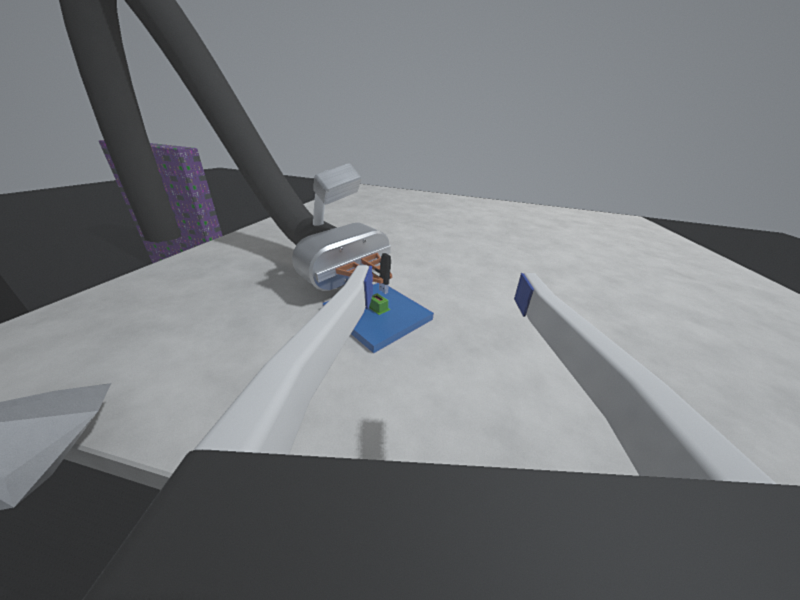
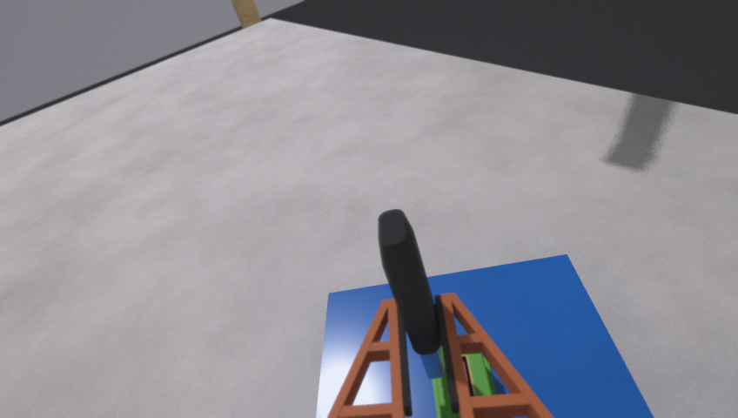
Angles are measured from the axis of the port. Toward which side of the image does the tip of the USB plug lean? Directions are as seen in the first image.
Left
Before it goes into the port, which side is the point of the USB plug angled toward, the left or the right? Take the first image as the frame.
It's angled toward the left.
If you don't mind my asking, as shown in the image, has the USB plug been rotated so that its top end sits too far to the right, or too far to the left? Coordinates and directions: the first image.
Its top end sits 3° too far to the right.
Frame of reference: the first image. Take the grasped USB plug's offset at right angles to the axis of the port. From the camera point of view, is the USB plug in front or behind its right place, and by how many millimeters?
Behind, 2.5 mm
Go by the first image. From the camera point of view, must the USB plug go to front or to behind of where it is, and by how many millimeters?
To front, 2.5 mm
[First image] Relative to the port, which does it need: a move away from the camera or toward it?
toward
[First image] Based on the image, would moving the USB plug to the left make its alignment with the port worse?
No
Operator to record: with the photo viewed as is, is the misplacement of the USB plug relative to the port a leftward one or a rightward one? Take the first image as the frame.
Rightward
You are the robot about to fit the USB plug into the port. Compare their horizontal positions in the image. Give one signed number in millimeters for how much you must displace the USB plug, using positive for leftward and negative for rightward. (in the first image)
+5.7 mm
